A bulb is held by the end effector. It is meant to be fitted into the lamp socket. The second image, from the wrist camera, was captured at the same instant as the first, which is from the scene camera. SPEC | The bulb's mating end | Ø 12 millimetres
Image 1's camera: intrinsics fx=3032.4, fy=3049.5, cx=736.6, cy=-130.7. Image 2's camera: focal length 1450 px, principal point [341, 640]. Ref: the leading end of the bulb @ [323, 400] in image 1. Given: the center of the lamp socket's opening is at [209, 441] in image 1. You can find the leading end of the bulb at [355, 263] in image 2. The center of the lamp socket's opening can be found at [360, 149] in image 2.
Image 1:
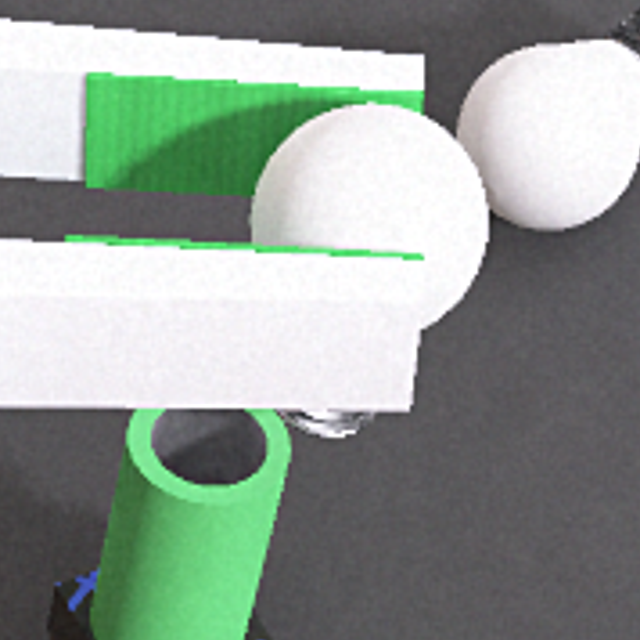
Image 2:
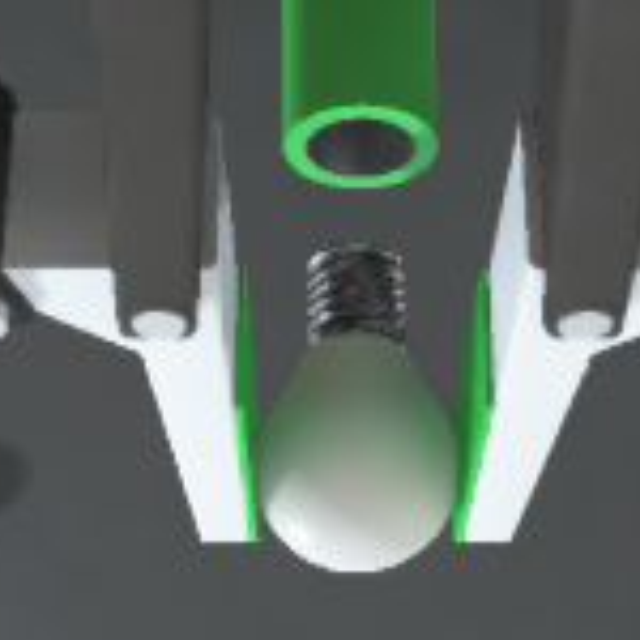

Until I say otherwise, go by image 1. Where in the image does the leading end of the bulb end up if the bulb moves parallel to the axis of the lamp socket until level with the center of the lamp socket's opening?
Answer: [309, 456]

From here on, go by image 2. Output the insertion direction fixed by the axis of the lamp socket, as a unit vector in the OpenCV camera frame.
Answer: [-0.01, -0.98, 0.21]

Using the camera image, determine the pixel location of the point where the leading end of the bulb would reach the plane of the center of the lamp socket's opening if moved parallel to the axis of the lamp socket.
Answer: [354, 196]

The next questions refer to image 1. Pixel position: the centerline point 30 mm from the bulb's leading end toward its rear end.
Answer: [375, 199]

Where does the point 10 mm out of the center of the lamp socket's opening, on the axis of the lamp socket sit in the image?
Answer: [224, 378]

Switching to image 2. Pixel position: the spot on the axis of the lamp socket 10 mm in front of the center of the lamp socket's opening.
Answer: [361, 227]

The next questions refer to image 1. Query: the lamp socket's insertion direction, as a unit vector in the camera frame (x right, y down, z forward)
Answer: [-0.26, 0.79, 0.56]

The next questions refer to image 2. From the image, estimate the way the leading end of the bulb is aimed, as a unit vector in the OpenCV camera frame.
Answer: [-0.01, -0.98, 0.21]

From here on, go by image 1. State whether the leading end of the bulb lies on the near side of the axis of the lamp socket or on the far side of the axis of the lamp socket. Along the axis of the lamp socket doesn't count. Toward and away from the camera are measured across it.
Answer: Far side

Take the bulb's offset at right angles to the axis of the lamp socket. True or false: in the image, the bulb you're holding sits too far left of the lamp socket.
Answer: False

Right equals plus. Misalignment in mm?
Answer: 11.0 mm

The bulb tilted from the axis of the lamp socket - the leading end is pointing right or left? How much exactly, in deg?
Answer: 0°

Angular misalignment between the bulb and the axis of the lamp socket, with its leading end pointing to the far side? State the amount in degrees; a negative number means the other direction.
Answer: 0
